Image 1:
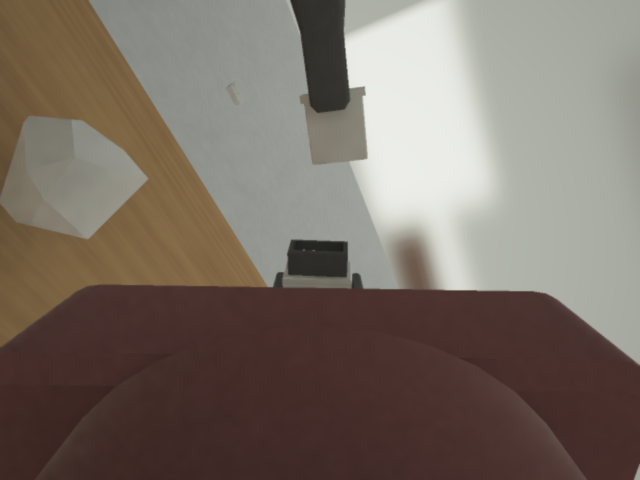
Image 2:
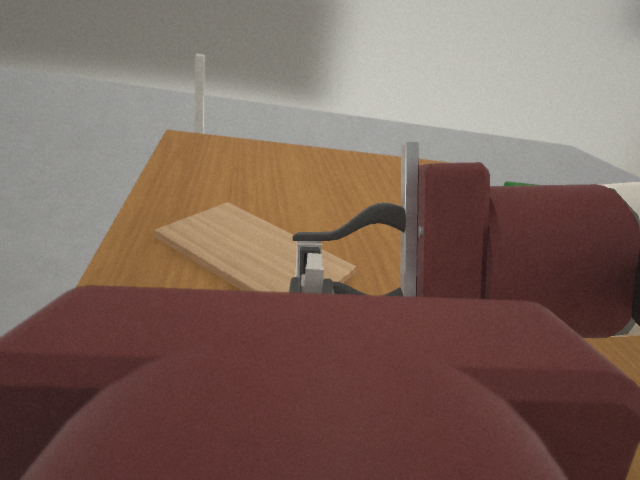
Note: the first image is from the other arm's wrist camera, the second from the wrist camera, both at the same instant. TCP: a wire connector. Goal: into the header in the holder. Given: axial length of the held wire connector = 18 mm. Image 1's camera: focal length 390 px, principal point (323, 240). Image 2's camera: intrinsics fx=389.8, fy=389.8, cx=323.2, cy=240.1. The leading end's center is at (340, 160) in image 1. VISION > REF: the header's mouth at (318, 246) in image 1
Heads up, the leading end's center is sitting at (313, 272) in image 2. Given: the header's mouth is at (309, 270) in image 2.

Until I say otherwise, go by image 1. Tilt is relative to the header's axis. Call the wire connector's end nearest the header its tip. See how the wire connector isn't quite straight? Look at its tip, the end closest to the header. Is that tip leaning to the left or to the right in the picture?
Right
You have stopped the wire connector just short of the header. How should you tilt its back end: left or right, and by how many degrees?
Right, 8°
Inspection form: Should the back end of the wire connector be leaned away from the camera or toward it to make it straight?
The back end should be leaned 4° toward the camera.
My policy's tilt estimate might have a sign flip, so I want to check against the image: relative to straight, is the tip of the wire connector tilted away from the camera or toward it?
The tip is tilted toward the camera.
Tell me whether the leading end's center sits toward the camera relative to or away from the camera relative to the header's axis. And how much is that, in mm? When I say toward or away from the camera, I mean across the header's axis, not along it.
0.0 mm
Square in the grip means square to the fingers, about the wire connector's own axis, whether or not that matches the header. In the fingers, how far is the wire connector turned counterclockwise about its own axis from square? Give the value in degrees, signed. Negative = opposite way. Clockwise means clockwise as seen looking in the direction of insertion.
-2
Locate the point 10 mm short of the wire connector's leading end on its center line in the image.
(336, 122)
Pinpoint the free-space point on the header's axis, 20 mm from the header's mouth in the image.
(318, 184)
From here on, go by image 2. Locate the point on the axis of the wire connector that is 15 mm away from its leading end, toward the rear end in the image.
(312, 288)
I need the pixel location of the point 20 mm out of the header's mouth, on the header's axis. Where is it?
(312, 282)
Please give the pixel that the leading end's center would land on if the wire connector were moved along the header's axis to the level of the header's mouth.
(309, 257)
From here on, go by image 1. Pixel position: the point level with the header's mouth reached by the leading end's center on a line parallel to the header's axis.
(337, 246)
